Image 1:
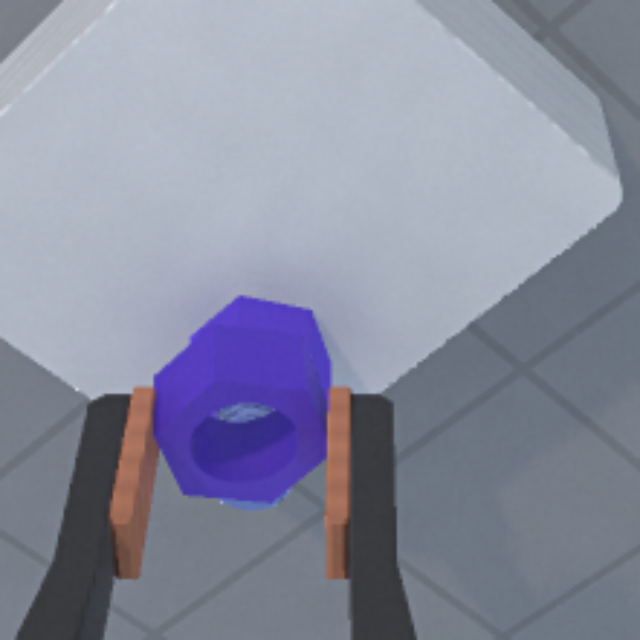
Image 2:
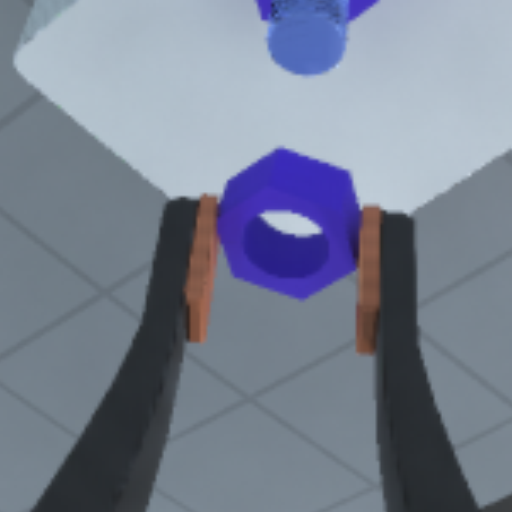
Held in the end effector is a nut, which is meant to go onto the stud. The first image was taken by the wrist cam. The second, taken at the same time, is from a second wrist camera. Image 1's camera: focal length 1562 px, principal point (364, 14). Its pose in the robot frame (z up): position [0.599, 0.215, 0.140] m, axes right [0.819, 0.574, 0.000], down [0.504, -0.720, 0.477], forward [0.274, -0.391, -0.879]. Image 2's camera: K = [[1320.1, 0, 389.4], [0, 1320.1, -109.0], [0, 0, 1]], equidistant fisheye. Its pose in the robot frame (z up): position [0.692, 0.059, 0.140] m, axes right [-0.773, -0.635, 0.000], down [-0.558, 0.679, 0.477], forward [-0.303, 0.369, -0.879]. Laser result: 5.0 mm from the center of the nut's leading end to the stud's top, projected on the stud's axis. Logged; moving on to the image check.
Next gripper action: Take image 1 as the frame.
Swing the nut's back end 7 degrees left, pivoting on its leading end. Shift the nut 1.7 mm right and 16.2 mm to the far side. Then slide it straight on.
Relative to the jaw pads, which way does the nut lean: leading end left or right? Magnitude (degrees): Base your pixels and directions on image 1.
Left, 7 degrees
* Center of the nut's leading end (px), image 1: (240, 383)
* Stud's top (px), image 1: (250, 481)
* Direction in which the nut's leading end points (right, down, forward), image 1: [-0.11, -0.51, 0.85]
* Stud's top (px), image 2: (306, 45)
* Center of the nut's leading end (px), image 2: (296, 202)
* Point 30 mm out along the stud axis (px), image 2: (287, 261)
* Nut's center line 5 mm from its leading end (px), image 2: (288, 233)
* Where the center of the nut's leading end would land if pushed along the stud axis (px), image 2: (299, 171)
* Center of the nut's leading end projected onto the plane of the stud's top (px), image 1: (244, 344)
